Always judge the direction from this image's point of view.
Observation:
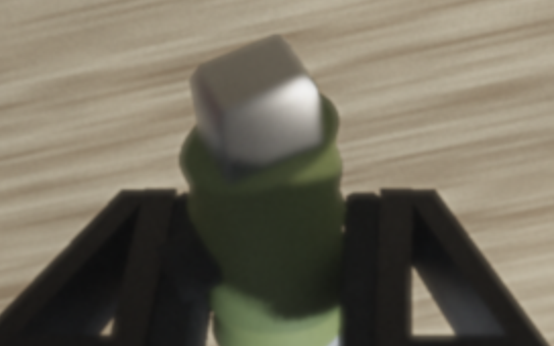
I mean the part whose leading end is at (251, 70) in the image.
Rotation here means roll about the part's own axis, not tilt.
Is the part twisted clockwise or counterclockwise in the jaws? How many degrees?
counterclockwise, 30 deg
